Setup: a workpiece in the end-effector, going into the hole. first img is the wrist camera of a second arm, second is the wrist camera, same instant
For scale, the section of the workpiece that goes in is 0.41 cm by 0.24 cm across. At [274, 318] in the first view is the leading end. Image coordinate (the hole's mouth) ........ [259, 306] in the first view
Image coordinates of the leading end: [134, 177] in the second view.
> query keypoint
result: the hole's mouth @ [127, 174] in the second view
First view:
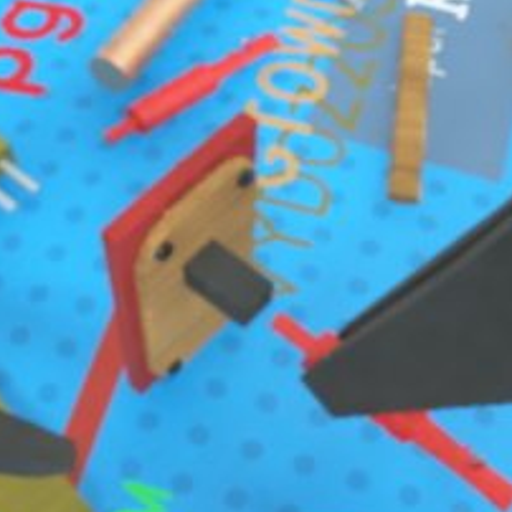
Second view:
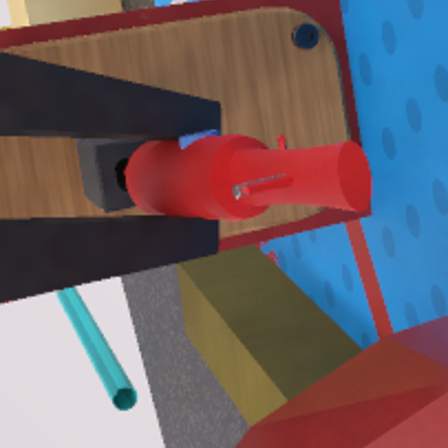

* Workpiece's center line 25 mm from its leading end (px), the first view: [373, 393]
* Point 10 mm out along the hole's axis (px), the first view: [296, 334]
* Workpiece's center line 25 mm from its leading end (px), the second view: [205, 177]
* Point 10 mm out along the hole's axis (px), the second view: [141, 182]
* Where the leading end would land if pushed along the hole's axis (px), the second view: [128, 174]
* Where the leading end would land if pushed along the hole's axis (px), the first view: [259, 306]
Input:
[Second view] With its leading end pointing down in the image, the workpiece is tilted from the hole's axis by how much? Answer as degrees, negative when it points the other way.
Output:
+6
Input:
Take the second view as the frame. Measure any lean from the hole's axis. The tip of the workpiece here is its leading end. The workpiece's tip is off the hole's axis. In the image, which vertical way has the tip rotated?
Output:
Down
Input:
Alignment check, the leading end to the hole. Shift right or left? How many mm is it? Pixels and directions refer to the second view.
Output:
0.2 mm left
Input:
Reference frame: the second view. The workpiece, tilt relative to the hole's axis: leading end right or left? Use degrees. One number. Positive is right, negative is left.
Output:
-8
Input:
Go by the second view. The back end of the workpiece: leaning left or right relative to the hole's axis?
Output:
Right
